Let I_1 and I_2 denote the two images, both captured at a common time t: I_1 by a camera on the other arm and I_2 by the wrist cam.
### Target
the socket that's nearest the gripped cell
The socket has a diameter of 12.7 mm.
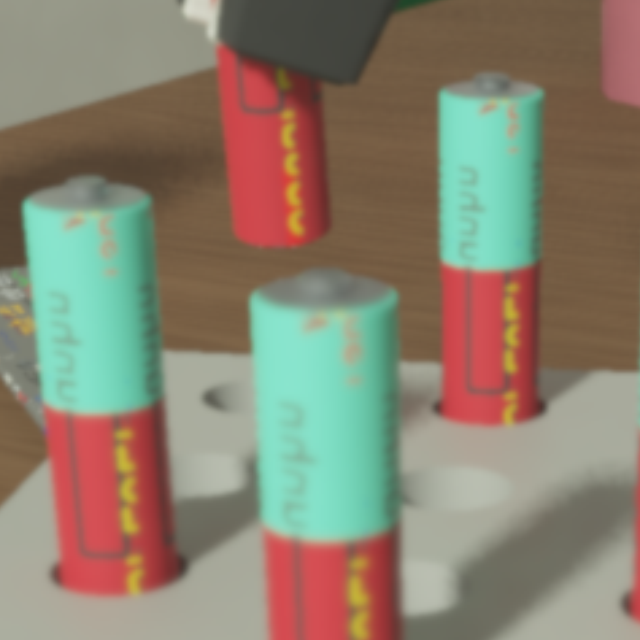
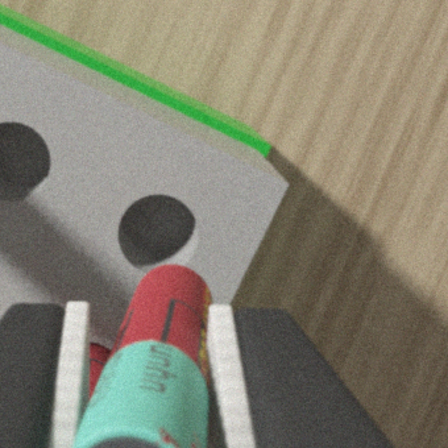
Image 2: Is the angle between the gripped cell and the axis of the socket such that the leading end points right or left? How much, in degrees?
Right, 7 degrees

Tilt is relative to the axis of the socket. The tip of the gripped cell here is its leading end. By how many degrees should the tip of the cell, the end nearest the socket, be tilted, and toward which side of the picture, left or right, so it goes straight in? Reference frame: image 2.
7° to the left

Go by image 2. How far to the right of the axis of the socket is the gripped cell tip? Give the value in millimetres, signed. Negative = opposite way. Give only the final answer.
0.9

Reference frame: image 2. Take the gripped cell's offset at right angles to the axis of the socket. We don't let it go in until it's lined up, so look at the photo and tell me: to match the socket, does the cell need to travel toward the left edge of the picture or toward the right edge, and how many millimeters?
Toward the left edge, 0.9 mm

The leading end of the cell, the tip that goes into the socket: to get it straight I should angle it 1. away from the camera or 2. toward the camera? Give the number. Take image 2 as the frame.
2

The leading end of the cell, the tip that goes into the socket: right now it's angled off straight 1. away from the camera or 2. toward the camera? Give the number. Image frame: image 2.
1

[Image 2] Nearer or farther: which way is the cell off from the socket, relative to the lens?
Farther

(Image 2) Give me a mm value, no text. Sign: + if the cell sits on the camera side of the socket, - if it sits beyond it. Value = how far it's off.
-4.1
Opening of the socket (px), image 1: (258, 396)
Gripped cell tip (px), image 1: (283, 230)
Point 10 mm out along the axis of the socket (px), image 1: (253, 305)
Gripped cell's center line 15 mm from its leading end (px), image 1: (271, 88)
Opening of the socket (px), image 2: (158, 234)
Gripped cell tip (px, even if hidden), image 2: (173, 303)
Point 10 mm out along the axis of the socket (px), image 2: (160, 255)
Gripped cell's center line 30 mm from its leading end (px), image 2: (149, 411)
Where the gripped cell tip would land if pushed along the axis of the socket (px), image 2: (167, 259)
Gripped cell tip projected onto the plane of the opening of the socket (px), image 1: (290, 389)
